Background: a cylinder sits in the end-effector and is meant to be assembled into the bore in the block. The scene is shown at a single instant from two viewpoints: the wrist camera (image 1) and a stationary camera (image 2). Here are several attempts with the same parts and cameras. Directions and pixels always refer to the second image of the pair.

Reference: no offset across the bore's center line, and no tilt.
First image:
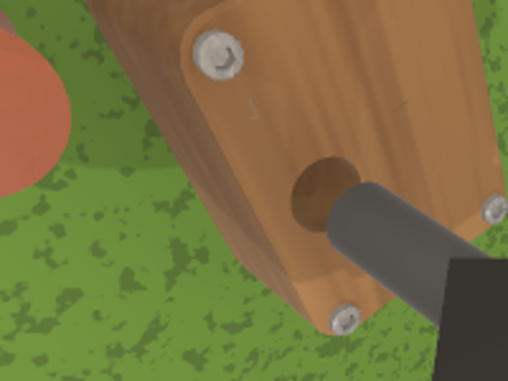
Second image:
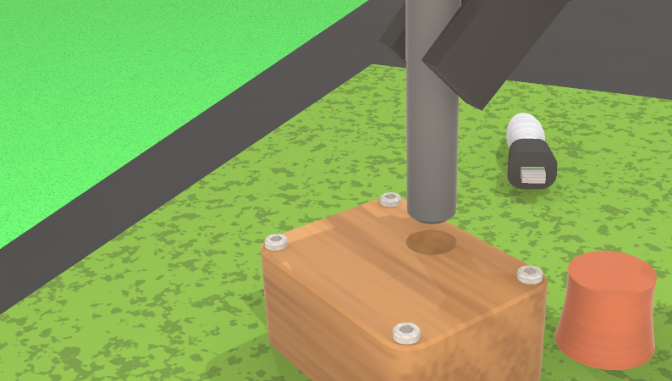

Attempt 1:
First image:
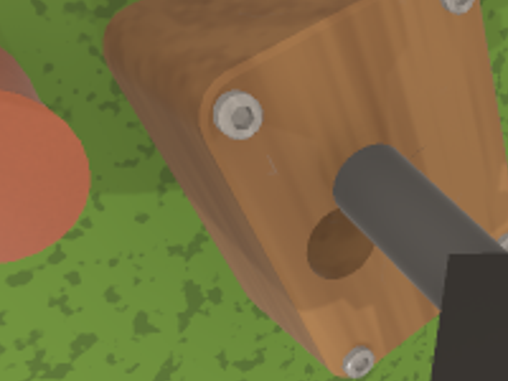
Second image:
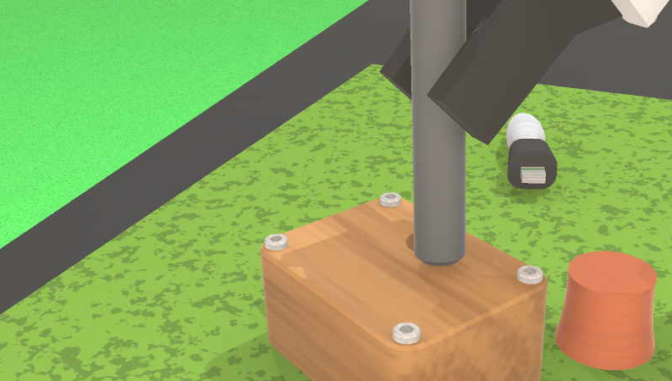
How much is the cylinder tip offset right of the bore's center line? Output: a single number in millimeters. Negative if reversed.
+2
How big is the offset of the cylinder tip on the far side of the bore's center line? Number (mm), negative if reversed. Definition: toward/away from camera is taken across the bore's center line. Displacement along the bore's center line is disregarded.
-14
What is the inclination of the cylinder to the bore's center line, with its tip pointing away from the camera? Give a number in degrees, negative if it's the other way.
-9.1
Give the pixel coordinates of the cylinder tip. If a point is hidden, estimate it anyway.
[439, 259]

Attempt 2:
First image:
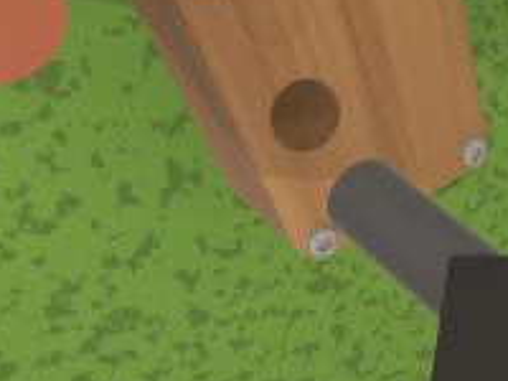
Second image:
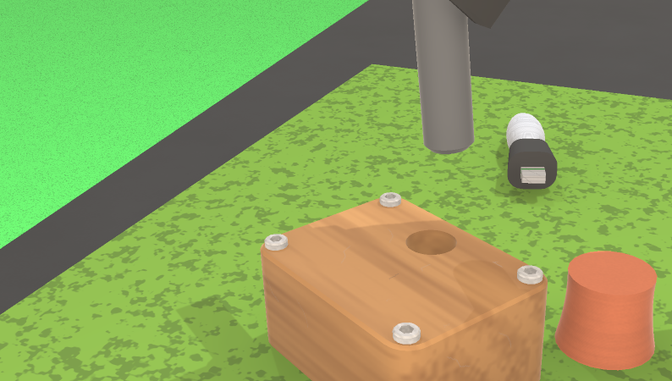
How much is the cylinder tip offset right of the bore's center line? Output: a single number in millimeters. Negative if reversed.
+5
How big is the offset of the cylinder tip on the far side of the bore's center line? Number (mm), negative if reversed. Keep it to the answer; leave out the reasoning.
+4
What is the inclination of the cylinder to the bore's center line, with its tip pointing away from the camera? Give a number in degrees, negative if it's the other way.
-3.0
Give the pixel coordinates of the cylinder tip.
[449, 147]
